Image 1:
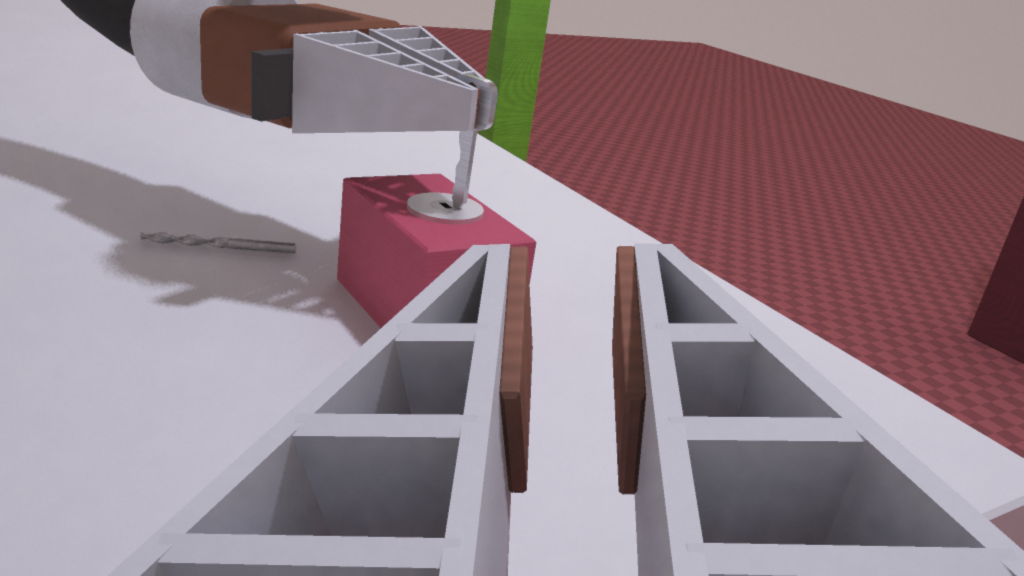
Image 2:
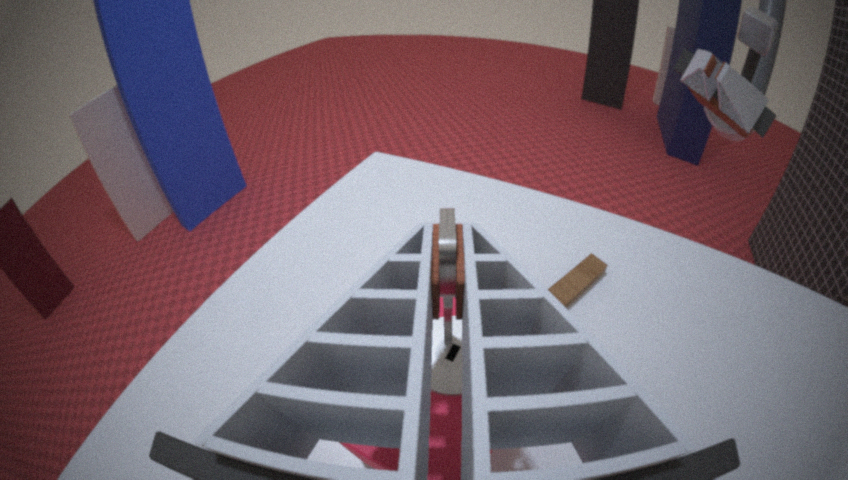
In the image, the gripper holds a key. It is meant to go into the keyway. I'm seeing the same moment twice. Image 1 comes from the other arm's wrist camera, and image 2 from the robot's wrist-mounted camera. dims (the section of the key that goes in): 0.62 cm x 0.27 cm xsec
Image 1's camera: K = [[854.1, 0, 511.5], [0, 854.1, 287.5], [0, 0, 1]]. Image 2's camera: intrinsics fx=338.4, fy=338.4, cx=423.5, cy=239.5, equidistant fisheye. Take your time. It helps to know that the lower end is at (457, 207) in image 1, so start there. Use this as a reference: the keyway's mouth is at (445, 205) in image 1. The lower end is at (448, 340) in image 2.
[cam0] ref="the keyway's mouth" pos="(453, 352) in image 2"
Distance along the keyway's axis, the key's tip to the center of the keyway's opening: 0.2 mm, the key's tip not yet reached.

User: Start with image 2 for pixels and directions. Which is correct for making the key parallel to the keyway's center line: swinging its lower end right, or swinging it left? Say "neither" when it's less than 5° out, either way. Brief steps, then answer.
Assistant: Lower end at (448, 340)
50 mm back along its center line: (447, 225)
If it were straight, that would be at (448, 228)
The difference has a component of 0.9 px left
At about 4.41 px/mm, that's 0.9 / 4.41 = 0.2 mm
Its tail end leans asin(0.2 / 50) = 0° that way
Answer: neither

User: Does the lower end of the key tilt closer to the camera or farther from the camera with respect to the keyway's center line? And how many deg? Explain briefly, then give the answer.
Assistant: Lower end at (448, 340)
50 mm back along its center line: (447, 225)
If it were straight, that would be at (448, 228)
The difference has a component of 3.4 px farther from the camera
At about 2.89 px/mm, that's 3.4 / 2.89 = 1.2 mm
Its tail end leans asin(1.2 / 50) = 1° that way, so its lower end points closer to the camera
Answer: 1° closer

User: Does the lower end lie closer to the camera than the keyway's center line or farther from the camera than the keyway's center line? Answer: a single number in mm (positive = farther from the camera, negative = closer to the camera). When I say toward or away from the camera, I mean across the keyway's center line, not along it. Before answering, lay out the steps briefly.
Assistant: Image 2: lower end at (448, 340), keyway at (453, 352)
Image 1: lower end at (457, 207), keyway at (445, 205)
Let g be the gap along the axis, d the offset away from image 2's camera, and s the offset to the right in image 2
s ≈ -1.7 mm
In image 2 it looks 3.9 mm out along the axis: 0.47 g + 0.88 d + 0.01 s = 3.9
In image 1 it looks -0.2 mm out along the axis: 0.94 g - 0.19 d - 0.27 s = -0.2
Solving: g = 0.2 mm, d = 4.4 mm
Answer: 4.4

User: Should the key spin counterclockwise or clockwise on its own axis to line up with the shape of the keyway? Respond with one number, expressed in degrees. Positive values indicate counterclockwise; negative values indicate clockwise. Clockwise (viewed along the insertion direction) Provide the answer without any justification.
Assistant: -25

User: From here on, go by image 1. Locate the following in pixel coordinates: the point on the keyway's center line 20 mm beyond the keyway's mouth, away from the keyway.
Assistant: (451, 155)

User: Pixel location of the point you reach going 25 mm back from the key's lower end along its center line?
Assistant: (466, 145)

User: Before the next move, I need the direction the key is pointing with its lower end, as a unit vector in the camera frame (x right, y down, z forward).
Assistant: [-0.16, 0.89, 0.42]

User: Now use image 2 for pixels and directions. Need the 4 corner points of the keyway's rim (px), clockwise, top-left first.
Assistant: (453, 343), (461, 346), (452, 362), (444, 358)

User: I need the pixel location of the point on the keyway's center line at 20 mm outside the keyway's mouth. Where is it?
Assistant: (454, 319)

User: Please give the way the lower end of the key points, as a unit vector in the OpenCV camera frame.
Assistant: [0.06, 0.75, 0.66]

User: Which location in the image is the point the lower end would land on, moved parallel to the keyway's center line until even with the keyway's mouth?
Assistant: (448, 341)

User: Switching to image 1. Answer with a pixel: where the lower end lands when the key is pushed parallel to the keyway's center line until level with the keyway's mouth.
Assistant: (457, 208)

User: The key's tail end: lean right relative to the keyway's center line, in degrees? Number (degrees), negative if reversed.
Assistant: 1

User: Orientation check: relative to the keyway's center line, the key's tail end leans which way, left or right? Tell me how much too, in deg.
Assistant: 1° right
